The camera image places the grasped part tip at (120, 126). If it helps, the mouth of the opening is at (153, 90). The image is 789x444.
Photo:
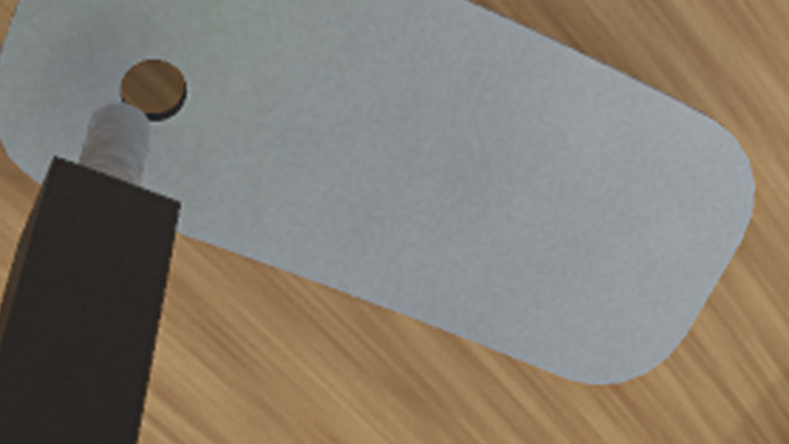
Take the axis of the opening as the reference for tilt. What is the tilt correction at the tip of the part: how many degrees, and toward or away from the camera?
16° away from the camera
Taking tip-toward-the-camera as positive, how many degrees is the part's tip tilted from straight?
16 degrees
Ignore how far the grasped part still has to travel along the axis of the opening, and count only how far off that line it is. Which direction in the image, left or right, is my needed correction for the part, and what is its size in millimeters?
Right, 4 mm
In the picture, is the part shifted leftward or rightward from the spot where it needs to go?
It's shifted leftward.
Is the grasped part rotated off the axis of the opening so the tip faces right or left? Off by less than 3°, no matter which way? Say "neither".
right
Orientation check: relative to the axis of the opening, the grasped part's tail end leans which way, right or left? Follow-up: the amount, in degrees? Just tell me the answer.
left, 12°
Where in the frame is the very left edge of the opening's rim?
(120, 95)
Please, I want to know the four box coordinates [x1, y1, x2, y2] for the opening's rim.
[120, 59, 187, 122]
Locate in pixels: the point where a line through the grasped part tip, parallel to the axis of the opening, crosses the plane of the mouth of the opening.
(116, 90)
